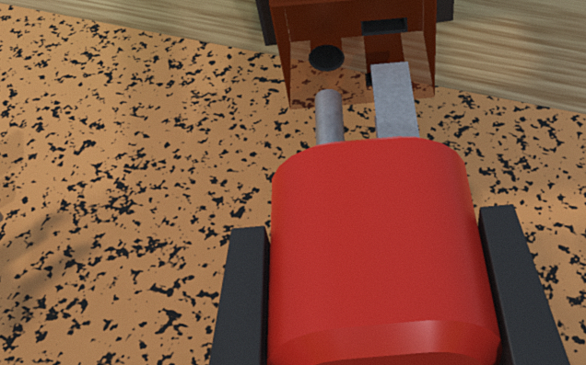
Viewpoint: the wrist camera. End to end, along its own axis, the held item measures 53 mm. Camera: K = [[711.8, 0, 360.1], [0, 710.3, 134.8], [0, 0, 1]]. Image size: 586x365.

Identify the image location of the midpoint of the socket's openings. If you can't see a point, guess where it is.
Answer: (358, 55)
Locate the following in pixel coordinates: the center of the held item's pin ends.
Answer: (361, 93)
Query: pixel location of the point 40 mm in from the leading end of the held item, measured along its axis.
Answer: (379, 297)
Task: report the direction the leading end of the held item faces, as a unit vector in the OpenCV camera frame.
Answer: [-0.06, -0.75, 0.66]
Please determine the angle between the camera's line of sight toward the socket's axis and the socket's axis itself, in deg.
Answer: 42°
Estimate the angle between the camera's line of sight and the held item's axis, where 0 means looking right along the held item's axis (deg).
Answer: 45°
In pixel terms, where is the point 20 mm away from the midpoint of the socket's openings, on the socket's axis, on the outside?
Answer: (364, 136)
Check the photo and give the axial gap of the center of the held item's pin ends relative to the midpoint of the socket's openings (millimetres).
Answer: 10 mm
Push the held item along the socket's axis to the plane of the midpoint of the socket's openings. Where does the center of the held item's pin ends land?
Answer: (358, 56)
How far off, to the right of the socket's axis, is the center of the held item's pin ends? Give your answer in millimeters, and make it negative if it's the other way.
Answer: 0
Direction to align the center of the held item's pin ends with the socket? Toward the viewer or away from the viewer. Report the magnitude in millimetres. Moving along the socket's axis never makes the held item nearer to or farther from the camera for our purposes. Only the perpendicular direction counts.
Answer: 0 mm
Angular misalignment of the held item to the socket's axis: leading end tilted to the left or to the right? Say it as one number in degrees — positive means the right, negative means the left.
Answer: 0
